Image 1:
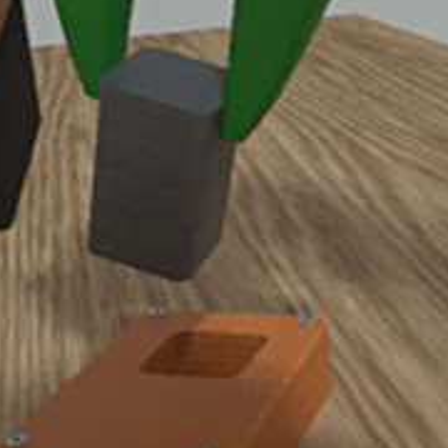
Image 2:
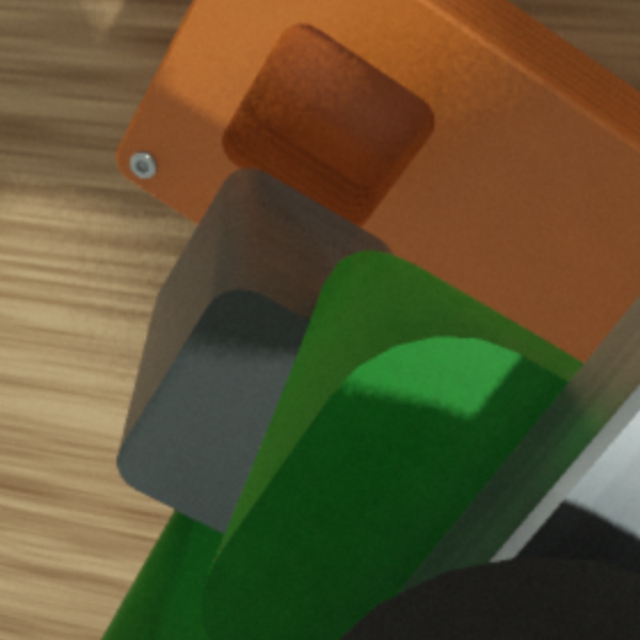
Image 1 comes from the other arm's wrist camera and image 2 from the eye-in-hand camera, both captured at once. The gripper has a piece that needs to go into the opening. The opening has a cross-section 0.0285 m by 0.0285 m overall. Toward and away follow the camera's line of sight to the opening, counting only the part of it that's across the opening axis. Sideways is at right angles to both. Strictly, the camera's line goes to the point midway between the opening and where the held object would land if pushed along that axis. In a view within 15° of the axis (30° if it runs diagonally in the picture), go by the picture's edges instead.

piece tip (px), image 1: [155, 242]
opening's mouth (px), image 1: [204, 353]
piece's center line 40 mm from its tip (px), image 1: [173, 97]
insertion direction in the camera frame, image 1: [0.07, 0.93, 0.36]
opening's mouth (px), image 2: [324, 133]
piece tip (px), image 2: [273, 285]
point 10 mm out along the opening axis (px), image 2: [309, 160]
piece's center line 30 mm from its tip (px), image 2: [273, 377]
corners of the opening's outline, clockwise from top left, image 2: [293, 11], [446, 115], [351, 241], [213, 150]
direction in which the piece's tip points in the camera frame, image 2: [0.02, -0.46, 0.89]
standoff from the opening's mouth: 32.5 mm
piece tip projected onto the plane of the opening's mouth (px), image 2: [325, 183]
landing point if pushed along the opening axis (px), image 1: [170, 359]
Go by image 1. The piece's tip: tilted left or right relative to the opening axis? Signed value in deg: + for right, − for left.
-12.1
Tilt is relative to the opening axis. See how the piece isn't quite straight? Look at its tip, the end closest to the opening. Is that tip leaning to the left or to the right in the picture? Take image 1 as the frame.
Left
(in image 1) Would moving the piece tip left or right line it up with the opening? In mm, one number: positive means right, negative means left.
9.0
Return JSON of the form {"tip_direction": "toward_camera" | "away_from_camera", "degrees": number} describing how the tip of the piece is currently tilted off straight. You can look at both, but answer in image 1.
{"tip_direction": "away_from_camera", "degrees": 15.2}
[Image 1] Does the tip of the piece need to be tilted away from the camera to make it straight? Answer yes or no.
no
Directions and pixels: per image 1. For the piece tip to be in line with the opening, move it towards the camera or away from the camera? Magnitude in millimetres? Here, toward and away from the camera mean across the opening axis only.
away, 1.1 mm
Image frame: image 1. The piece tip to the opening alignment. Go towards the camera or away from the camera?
away
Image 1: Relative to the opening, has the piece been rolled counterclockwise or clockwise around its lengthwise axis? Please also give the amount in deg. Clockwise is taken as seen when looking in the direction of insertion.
0.0°
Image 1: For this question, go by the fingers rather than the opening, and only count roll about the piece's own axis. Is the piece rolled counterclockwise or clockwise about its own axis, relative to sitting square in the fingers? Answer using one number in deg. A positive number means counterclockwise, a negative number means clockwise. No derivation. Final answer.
0.0
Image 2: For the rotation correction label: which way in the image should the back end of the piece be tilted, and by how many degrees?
Left, 9.7°
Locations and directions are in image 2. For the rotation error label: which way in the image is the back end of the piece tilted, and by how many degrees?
Right, 9.7°
